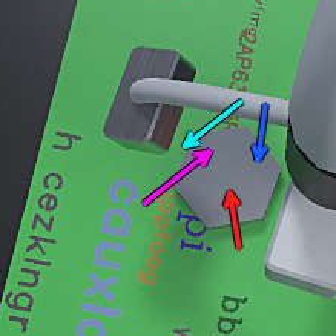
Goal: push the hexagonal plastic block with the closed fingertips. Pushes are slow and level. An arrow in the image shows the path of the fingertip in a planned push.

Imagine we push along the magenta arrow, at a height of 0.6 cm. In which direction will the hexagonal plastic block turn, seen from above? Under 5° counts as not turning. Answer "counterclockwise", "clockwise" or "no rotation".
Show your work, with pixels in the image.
The push goes from (144, 203) to (209, 152).
In the image, it goes mostly right.
The center of mass is at (227, 178).
The push's line passes above the center of mass.
Pushing right, above the center of mass, turns it clockwise.
Answer: clockwise
